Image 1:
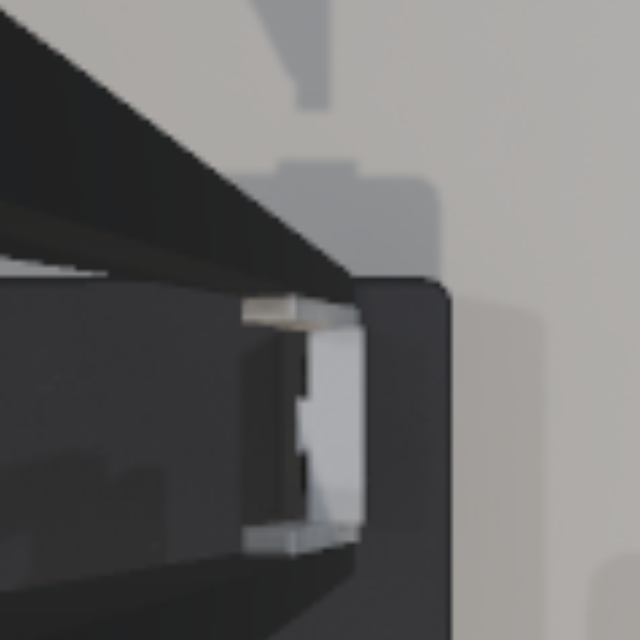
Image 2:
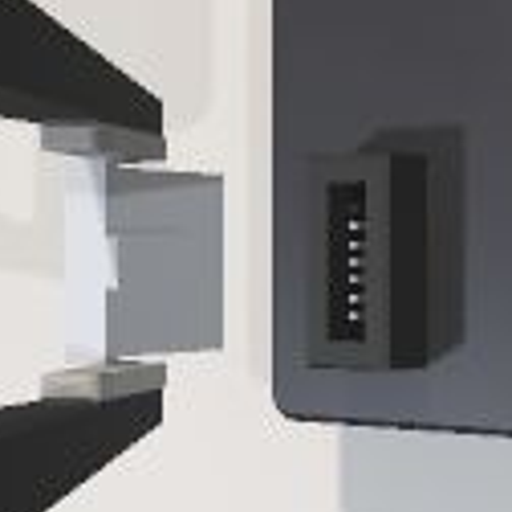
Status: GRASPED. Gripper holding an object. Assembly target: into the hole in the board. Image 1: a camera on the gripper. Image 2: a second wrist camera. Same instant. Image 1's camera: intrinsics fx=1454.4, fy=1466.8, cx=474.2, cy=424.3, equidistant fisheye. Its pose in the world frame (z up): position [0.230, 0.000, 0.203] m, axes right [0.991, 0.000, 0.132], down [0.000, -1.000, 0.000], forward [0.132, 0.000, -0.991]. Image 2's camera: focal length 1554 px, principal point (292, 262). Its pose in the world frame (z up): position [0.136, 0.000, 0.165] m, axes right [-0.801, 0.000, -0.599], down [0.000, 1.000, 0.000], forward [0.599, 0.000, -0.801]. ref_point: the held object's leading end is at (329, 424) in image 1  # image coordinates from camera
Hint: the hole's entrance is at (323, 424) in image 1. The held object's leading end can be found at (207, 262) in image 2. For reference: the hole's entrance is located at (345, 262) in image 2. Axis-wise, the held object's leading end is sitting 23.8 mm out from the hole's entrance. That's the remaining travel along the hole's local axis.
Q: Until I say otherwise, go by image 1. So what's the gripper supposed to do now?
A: It's lined up and straight, so slide it straight in.
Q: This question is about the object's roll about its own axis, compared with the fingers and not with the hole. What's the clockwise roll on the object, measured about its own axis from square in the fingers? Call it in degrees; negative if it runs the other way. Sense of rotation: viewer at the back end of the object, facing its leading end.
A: 0
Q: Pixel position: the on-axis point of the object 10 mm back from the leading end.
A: (333, 424)
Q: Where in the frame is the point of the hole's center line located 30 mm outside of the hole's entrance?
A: (331, 424)
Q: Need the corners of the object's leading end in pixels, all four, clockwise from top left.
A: (309, 344), (350, 345), (350, 504), (309, 504)
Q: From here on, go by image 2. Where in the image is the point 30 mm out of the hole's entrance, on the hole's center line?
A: (166, 262)
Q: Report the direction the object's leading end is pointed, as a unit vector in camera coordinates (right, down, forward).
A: [0.60, 0.00, 0.80]
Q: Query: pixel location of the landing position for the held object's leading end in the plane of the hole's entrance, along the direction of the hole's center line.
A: (345, 262)
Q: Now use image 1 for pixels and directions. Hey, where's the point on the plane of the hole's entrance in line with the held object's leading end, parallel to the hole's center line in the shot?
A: (323, 424)
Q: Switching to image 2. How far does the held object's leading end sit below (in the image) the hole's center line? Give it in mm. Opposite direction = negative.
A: 0.0
